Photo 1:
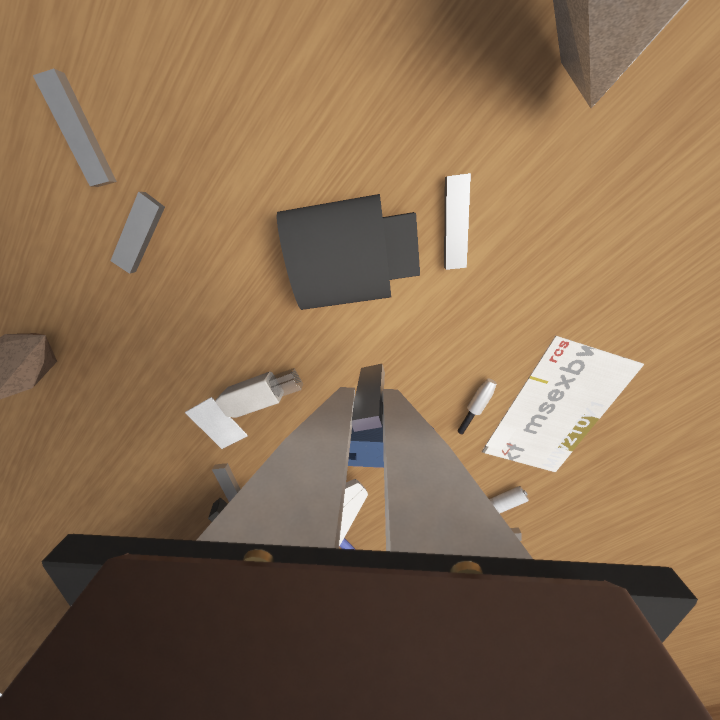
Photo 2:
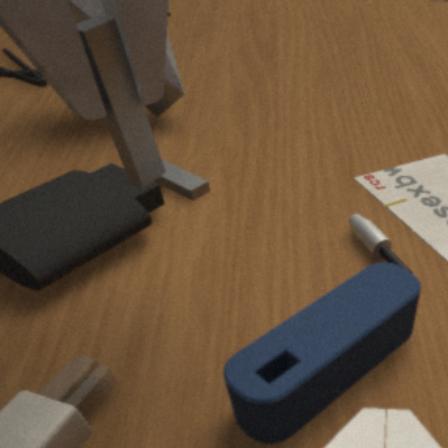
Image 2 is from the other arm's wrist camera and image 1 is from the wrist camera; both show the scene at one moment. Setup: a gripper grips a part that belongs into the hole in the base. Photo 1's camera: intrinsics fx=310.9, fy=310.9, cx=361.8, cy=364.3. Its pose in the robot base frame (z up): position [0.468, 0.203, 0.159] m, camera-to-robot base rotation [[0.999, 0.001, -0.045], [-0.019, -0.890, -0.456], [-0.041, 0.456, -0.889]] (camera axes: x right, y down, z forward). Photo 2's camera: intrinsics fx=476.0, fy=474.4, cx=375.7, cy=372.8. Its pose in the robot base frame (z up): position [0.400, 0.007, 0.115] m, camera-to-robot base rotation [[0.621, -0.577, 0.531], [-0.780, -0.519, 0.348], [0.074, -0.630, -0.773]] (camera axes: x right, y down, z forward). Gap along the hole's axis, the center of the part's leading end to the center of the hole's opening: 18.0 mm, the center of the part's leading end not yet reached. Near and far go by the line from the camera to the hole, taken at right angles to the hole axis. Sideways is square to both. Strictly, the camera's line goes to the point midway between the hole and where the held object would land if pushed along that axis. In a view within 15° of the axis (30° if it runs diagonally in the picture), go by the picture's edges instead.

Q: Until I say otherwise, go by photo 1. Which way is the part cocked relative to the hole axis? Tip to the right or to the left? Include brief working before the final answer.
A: Tip at (372,370)
30 mm back along its center line: (368,409)
If it were straight, that would be at (372,409)
The difference has a component of 4.1 px to the left
At about 2.81 px/mm, that's 4.1 / 2.81 = 1.5 mm
Its tail end leans asin(1.5 / 30) = 3° that way, so its tip points to the right
Answer: Right
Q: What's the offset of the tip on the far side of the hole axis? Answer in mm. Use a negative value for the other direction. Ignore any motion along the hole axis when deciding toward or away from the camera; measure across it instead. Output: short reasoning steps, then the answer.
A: Photo 1: tip at (372,370), hole at (346,456)
Photo 2: tip at (148,178), hole at (277,366)
Let g be the gap along the axis, d the offset away from photo 1's camera, and s the offset to the right in photo 1
s ≈ 9.4 mm
In photo 1 it looks -37.6 mm out along the axis: 0.69 g + 0.72 d - 0.03 s = -37.6
In photo 2 it looks 59.7 mm out along the axis: 0.65 g - 0.64 d + 0.41 s = 59.7
Solving: g = 17.9 mm, d = -69.0 mm
Answer: -69.0
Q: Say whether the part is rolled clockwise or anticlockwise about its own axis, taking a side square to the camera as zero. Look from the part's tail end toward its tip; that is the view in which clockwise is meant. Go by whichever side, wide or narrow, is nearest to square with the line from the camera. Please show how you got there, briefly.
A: Across its tip, its midline runs from (362,372) to (383,368)
Square to the camera, that would run from (362,368) to (383,371)
So it's rolled about 21° anticlockwise
Answer: Anticlockwise
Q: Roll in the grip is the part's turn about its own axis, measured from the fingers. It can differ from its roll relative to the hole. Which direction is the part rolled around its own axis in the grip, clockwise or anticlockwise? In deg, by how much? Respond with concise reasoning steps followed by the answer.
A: Across its tip, its midline runs from (362,372) to (383,368)
Square in the fingers, that would run from (361,369) to (383,370)
So it's rolled about 17° anticlockwise
Answer: Anticlockwise, 17 degrees
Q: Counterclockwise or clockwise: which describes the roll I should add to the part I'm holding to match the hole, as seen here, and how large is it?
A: Clockwise, 17°.
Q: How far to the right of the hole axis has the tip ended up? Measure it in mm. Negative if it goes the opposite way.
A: 9.4
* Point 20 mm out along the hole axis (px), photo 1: (343,483)
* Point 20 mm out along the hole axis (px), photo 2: (269,308)
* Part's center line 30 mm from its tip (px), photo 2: (106,64)
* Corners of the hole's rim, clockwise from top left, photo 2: (254,371), (285,349), (300,360), (268,383)
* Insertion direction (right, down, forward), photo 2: [-0.07, 0.63, 0.77]
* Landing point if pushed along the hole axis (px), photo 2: (164,230)
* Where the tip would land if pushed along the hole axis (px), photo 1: (373,353)
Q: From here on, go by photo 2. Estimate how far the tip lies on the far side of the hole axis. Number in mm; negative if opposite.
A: 66.4
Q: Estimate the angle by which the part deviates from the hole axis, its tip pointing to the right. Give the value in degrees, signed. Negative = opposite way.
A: 3
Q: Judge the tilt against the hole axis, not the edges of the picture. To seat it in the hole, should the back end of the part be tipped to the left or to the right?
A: right
